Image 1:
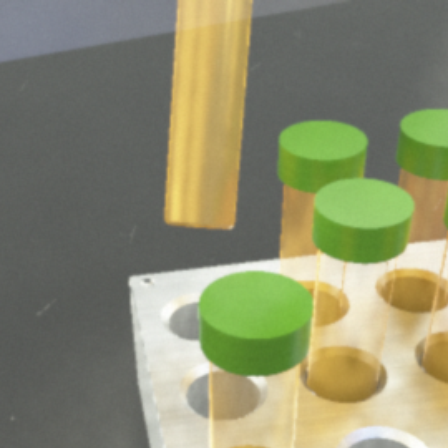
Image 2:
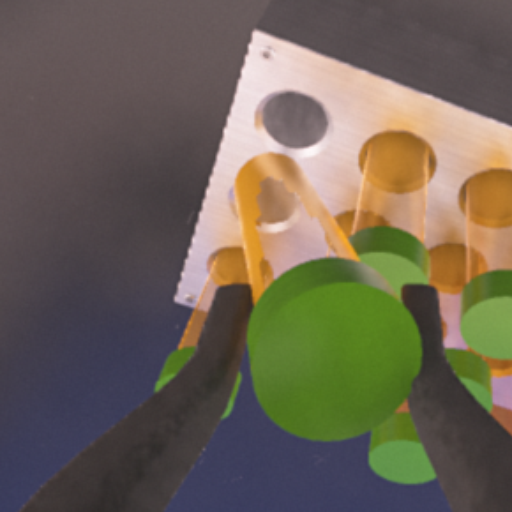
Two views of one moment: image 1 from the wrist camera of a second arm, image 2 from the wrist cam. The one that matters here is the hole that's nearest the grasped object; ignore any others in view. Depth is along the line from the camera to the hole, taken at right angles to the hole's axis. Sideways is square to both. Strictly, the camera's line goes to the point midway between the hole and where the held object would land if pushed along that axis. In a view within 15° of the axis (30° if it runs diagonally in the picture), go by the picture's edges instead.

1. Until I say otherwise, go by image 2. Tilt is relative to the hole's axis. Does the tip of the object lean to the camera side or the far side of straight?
It leans to the far side, by 28°.

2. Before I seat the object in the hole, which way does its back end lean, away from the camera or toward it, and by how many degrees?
Toward the camera, by 28 degrees.

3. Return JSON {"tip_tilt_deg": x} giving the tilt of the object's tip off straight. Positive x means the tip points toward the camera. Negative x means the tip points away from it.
{"tip_tilt_deg": -28}

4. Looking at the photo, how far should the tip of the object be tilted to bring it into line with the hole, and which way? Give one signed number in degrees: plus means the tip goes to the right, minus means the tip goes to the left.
10°

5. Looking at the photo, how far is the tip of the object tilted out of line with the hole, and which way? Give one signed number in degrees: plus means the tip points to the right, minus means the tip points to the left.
-10°
